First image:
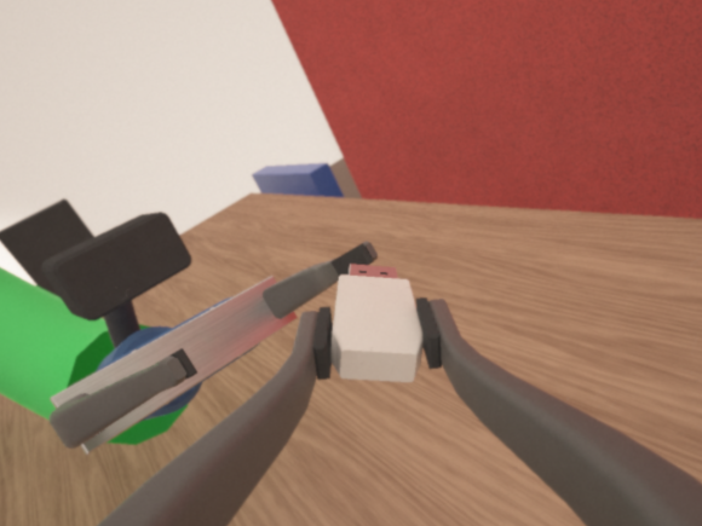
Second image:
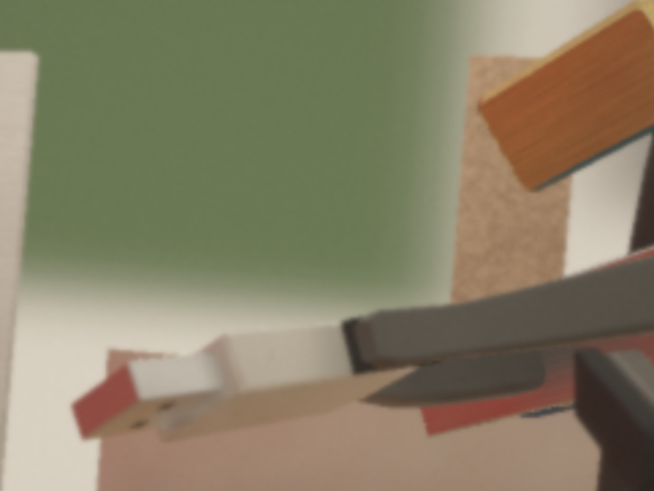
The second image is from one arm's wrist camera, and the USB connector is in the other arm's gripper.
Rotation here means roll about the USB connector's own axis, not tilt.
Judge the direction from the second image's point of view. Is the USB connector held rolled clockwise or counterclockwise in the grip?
Counterclockwise
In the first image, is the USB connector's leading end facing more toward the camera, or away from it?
Away
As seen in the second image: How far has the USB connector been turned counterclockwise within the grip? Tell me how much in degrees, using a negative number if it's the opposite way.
+10
